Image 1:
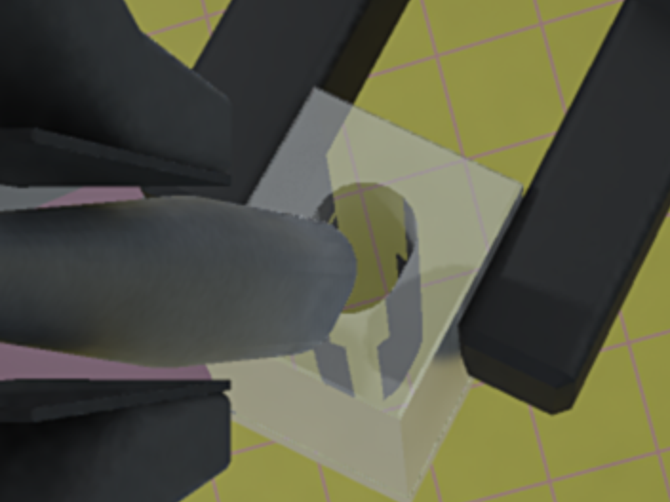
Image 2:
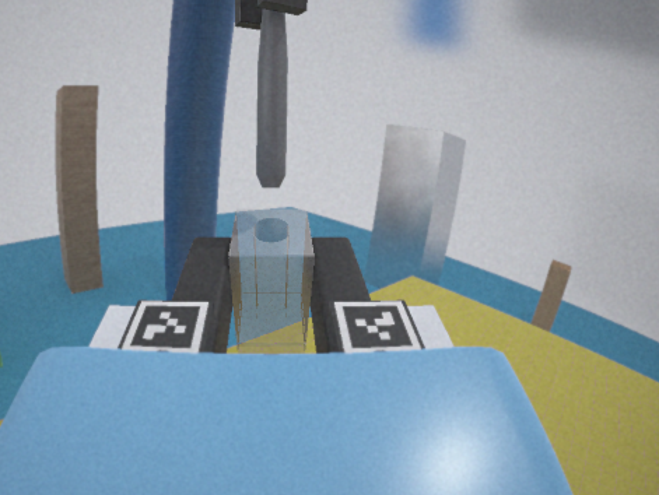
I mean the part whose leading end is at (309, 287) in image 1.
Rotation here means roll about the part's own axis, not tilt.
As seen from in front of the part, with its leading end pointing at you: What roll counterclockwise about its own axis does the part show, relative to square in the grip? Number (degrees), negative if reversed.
27
